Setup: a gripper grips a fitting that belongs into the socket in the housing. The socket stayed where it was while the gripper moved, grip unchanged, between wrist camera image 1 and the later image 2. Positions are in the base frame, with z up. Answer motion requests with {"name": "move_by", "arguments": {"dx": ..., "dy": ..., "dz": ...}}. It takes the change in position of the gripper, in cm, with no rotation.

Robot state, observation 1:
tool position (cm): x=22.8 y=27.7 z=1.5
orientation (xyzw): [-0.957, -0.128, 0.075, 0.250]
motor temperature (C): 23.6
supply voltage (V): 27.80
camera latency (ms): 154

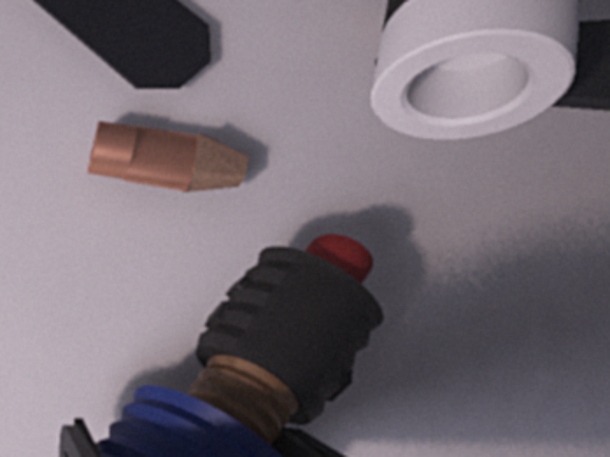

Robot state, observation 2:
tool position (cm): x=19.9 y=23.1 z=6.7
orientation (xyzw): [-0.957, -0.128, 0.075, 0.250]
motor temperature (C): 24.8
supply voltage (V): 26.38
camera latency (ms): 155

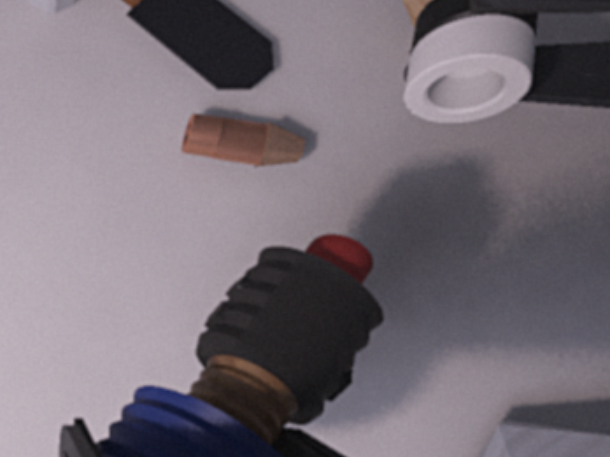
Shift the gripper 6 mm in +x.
{"name": "move_by", "arguments": {"dx": 0.6, "dy": 0.0, "dz": 0.0}}
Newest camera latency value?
155 ms
